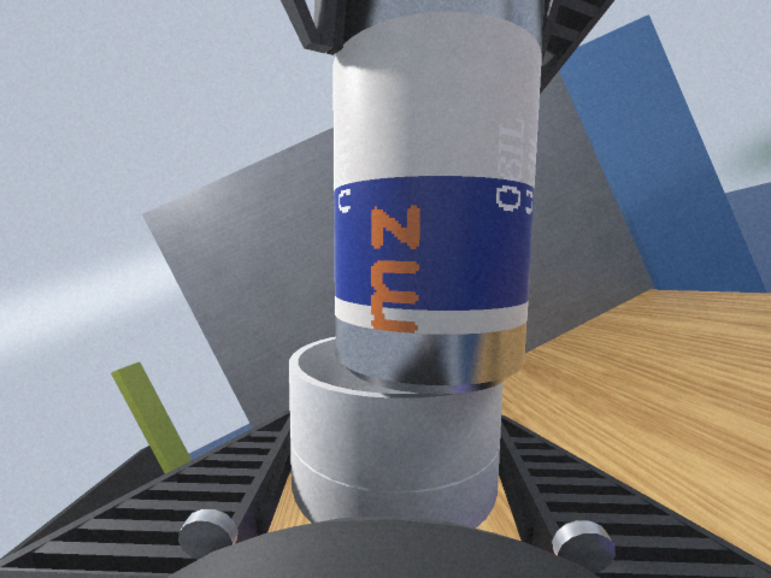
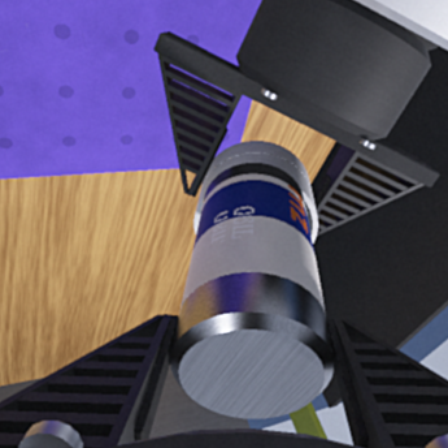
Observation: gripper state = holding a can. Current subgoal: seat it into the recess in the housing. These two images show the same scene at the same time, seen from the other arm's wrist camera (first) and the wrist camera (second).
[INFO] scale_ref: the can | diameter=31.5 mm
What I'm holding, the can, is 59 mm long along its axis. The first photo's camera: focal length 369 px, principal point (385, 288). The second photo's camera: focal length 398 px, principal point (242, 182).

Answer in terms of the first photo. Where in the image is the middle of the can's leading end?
(427, 362)
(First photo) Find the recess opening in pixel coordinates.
(395, 355)
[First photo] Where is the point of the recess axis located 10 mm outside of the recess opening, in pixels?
(396, 306)
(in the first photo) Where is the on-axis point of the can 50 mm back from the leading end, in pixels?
(434, 55)
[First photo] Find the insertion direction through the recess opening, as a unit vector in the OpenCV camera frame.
[-0.01, 0.99, 0.12]
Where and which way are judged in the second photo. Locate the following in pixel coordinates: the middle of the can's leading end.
(253, 203)
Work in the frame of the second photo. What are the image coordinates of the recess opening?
(255, 227)
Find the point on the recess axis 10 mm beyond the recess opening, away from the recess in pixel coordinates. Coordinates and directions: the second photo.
(255, 247)
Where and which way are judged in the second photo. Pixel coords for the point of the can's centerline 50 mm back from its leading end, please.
(251, 337)
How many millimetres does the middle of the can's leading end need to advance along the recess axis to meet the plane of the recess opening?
1.8 mm
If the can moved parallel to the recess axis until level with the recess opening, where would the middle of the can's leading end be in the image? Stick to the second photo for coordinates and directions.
(254, 200)
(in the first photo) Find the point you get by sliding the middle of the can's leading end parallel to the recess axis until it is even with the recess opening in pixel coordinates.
(426, 372)
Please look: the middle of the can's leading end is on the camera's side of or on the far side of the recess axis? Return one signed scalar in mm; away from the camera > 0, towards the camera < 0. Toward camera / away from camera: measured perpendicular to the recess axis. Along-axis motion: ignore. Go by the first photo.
-9.2
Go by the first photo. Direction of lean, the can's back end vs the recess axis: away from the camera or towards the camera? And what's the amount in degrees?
0°
